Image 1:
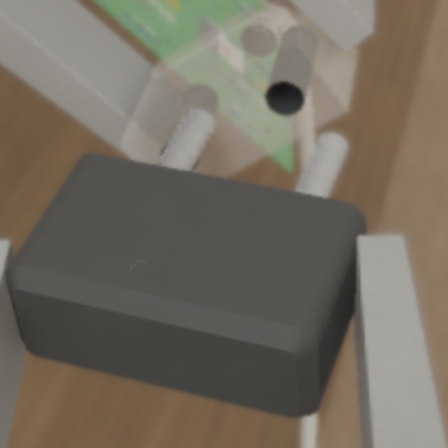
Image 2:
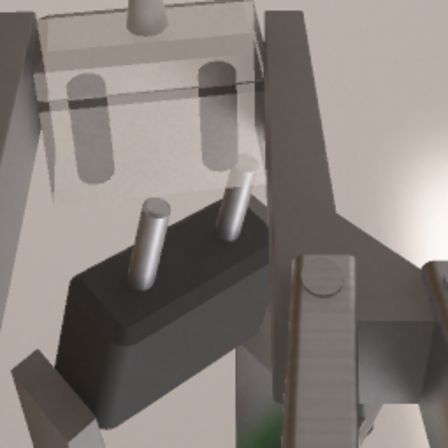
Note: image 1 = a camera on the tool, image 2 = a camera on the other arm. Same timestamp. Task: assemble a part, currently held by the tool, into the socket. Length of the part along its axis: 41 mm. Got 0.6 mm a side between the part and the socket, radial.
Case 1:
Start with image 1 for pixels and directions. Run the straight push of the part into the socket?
Not yet. Tilt the part's tail end 8° to the right and 10° toward the viewer, pivoting on its tip. Twist it 36° anticlockwise, as seen from its tail end. Move the part 4.8 mm to the left and 4.9 mm away from the viewer. Then slide it straight in.
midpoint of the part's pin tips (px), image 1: (266, 130)
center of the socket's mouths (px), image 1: (230, 128)
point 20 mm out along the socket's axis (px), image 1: (204, 211)
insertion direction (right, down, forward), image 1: [0.15, -0.55, 0.82]
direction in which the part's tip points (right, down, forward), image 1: [0.32, -0.64, 0.70]
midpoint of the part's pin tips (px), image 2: (203, 182)
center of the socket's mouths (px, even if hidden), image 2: (158, 165)
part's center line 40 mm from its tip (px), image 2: (161, 349)
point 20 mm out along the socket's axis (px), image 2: (165, 256)
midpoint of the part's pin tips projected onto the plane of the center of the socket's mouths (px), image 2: (202, 157)
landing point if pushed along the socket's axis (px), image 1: (272, 110)
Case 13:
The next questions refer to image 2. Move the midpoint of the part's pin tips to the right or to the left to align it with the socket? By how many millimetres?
left, 6.8 mm
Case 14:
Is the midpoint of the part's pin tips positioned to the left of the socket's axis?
no
